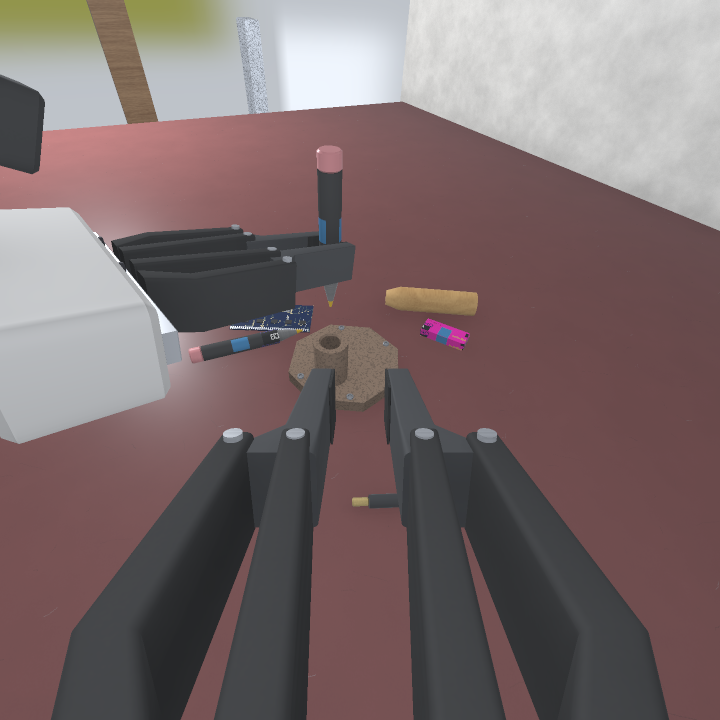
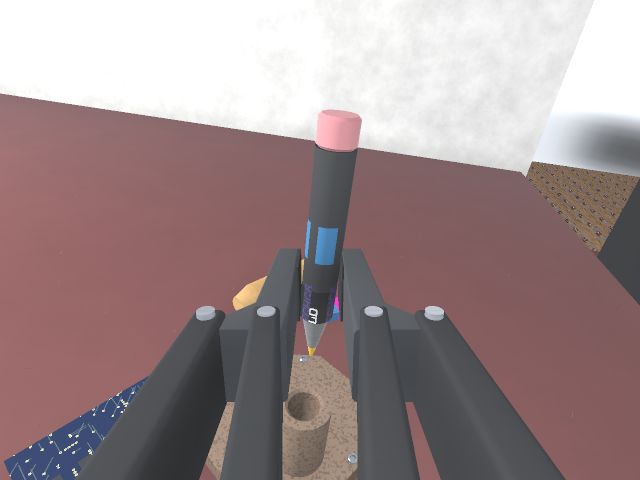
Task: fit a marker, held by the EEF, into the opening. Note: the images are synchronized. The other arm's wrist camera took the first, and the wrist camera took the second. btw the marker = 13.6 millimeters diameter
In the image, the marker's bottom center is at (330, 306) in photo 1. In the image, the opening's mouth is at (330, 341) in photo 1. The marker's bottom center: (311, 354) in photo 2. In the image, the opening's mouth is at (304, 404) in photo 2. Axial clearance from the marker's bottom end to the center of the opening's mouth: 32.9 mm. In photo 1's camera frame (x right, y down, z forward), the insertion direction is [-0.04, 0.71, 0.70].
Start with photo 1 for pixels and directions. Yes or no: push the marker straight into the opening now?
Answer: Yes. It's lined up and straight, so guide it straight in.
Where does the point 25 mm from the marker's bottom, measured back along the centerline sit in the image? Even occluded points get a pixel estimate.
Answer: (330, 275)
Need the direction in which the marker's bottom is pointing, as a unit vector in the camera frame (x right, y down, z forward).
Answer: [-0.05, 0.71, 0.70]
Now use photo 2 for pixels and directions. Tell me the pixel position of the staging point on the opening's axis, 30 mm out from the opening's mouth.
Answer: (309, 359)
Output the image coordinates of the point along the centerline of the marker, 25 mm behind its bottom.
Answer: (316, 309)
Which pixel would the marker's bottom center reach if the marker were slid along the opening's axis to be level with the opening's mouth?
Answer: (305, 403)
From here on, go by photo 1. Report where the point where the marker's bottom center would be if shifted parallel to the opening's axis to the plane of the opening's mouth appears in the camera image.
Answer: (331, 341)
